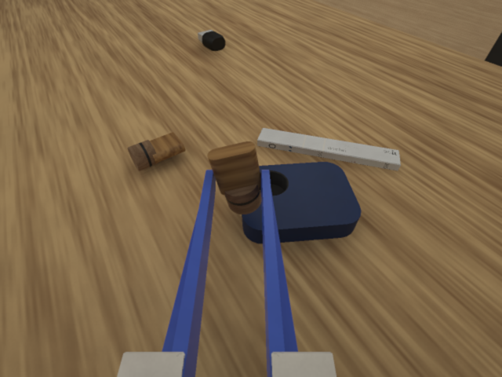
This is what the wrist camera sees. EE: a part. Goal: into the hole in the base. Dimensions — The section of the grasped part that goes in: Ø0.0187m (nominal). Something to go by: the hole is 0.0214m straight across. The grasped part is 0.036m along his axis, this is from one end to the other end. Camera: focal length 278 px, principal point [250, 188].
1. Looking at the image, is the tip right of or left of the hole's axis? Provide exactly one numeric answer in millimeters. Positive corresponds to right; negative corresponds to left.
-15.1

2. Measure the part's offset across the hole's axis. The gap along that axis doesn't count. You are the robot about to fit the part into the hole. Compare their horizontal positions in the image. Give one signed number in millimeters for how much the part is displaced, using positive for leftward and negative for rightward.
+15.1 mm

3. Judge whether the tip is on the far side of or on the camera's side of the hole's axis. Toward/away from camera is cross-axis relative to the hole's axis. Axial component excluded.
camera's side

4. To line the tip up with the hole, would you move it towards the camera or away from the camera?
away

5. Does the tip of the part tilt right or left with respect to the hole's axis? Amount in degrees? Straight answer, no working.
right, 9.3°

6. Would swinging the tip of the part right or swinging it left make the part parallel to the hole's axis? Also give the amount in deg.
left, 9.3°
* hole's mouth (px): [271, 182]
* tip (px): [245, 201]
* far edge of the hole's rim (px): [271, 171]
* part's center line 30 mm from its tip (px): [233, 160]
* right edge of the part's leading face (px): [261, 200]
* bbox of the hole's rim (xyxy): [254, 171, 287, 194]
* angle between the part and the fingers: 90.4°
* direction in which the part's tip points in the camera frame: [0.16, 0.68, 0.72]
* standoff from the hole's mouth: 12.3 mm
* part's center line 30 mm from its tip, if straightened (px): [244, 160]
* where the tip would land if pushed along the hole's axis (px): [245, 215]
